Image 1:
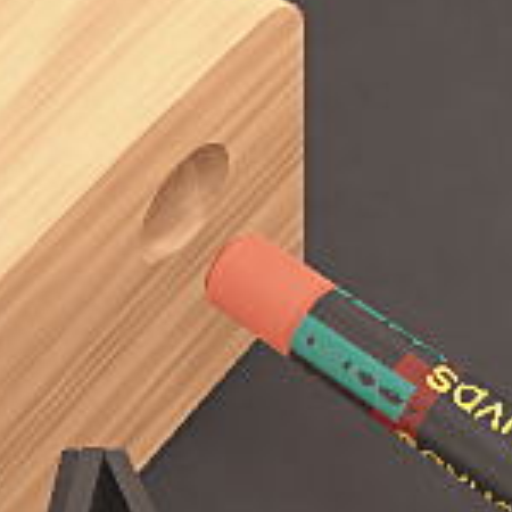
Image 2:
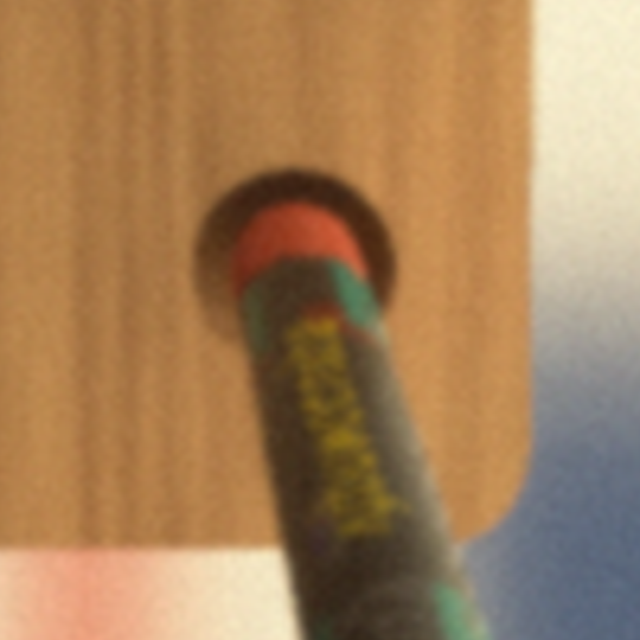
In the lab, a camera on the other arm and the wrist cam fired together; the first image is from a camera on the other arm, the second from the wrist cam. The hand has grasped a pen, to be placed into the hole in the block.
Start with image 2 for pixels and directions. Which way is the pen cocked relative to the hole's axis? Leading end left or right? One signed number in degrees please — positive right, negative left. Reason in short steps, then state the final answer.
Leading end at (293, 265)
50 mm back along its center line: (359, 516)
If it were straight, that would be at (304, 544)
The difference has a component of 56.3 px right
At about 16.93 px/mm, that's 56.3 / 16.93 = 3.3 mm
Its rear end leans asin(3.3 / 50) = 4° that way, so its leading end points left
So: -4
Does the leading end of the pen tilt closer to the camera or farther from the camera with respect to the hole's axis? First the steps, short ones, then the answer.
Leading end at (293, 265)
50 mm back along its center line: (359, 516)
If it were straight, that would be at (304, 544)
The difference has a component of 24.4 px closer to the camera
At about 16.39 px/mm, that's 24.4 / 16.39 = 1.5 mm
Its rear end leans asin(1.5 / 50) = 2° that way, so its leading end points farther from the camera
So: farther
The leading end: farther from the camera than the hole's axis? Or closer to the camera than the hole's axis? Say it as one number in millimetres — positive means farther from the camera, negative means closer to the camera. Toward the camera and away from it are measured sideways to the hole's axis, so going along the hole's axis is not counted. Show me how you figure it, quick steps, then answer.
Image 2: leading end at (293, 265), hole at (293, 268)
Image 1: leading end at (227, 264), hole at (184, 203)
Let g be the gap along the axis, d the offset away from image 2's camera, and s the offset to the right in image 2
s ≈ 0.0 mm
In image 2 it looks -0.2 mm out along the axis: 0.32 g + 0.95 d = -0.2
In image 1 it looks 8.1 mm out along the axis: 0.92 g + 0.15 d - 0.37 s = 8.1
Solving: g = 9.4 mm, d = -3.4 mm
So: -3.4
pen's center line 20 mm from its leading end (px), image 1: (364, 357)
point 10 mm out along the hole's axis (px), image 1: (250, 246)
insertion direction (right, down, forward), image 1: [-0.79, -0.56, 0.25]
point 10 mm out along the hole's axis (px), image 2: (294, 311)
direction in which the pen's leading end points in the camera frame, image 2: [-0.07, -0.05, 1.00]
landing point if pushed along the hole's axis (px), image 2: (291, 226)
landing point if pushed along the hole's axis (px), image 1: (166, 223)
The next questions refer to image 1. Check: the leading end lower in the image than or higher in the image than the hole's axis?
lower
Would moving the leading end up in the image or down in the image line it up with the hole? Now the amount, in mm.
3.2 mm up
